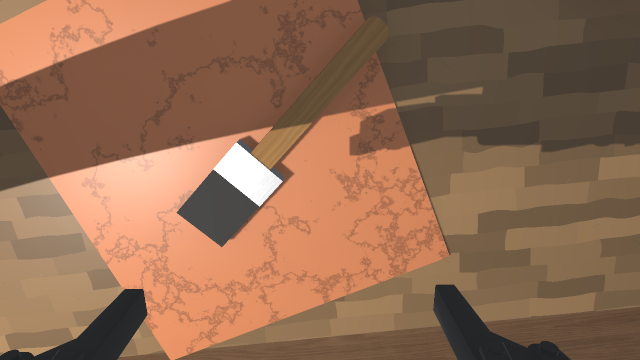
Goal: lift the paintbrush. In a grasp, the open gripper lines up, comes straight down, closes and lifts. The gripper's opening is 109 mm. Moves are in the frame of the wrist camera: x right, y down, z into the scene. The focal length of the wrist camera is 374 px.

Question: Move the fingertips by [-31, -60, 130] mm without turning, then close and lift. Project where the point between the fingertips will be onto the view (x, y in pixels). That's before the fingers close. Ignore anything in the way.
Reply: [261, 159]

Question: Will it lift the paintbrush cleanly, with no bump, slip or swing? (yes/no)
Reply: yes

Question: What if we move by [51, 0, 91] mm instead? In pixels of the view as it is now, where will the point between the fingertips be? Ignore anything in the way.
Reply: [384, 253]

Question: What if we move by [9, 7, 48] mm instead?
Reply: [316, 284]

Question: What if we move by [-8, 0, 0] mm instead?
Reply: [270, 300]

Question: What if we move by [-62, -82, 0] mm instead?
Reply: [126, 83]

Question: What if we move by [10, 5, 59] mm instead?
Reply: [318, 274]

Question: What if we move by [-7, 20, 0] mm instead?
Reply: [273, 353]

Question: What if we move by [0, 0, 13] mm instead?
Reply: [293, 290]

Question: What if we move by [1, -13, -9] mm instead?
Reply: [290, 272]
